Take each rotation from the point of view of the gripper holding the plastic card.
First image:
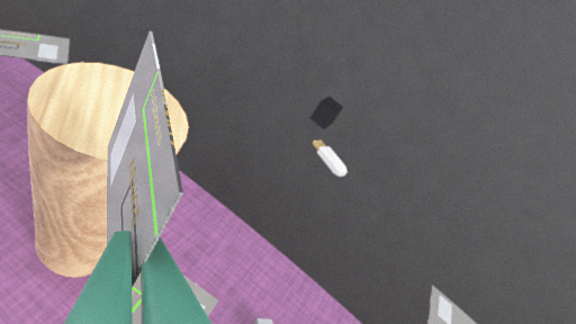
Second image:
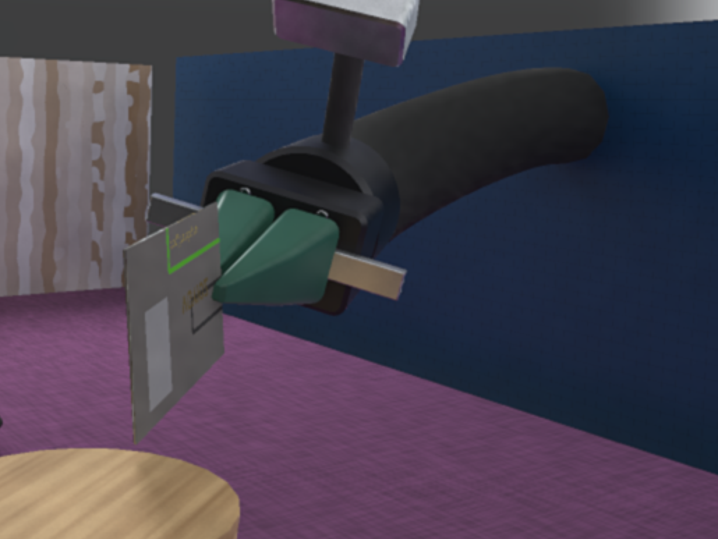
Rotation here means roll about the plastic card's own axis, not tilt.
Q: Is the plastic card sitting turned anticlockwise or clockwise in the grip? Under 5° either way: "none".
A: Clockwise
